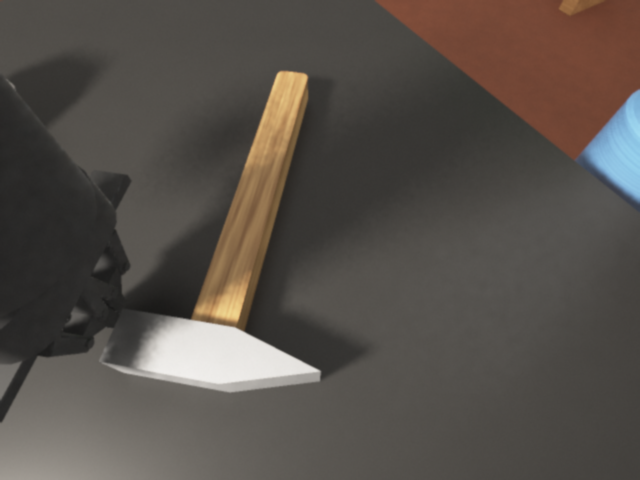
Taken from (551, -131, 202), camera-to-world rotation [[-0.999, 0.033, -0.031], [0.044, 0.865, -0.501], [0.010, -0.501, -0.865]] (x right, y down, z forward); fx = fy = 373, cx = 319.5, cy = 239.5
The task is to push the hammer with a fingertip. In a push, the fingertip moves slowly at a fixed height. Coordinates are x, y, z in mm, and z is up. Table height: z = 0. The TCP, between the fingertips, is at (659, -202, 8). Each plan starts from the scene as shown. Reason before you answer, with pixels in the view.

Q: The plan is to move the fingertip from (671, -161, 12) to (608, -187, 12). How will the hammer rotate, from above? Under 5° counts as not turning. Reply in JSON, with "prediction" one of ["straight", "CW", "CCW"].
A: Center of mass: (209, 329)
Path: (56, 395) to (199, 335)
Looking along the push, its line passes 1 mm right of the center of mass.
That leaves almost no lever to turn it.
Answer: {"prediction": "straight"}

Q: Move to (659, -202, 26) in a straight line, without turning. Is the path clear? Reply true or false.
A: Path of the gripper's tip: (109, 313) to (91, 300)
Height above the table: 8 mm to 26 mm
Nothing is in the way.
Answer: true

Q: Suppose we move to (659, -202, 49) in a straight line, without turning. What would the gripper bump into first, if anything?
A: Path of the gripper's tip: (109, 313) to (63, 281)
Height above the table: 8 mm to 49 mm
Nothing is in the way.
Answer: Nothing

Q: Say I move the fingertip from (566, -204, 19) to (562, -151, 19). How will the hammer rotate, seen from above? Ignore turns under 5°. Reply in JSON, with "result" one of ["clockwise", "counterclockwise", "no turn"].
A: Center of mass: (209, 329)
Path: (281, 295) to (289, 405)
Looking along the push, its line passes 38 mm left of the center of mass.
Pushing on the left turns it clockwise.
Answer: {"result": "clockwise"}

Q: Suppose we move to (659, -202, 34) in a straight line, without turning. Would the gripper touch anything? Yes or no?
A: Path of the gripper's tip: (109, 313) to (82, 294)
Height above the table: 8 mm to 34 mm
Nothing is in the way.
Answer: No

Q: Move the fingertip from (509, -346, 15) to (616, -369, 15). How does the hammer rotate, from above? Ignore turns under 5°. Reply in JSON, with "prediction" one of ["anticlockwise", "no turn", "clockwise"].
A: Center of mass: (209, 329)
Path: (362, 110) to (216, 92)
Looking along the push, its line passes 173 mm right of the center of mass.
Pushing on the right turns it counterclockwise.
Answer: {"prediction": "anticlockwise"}
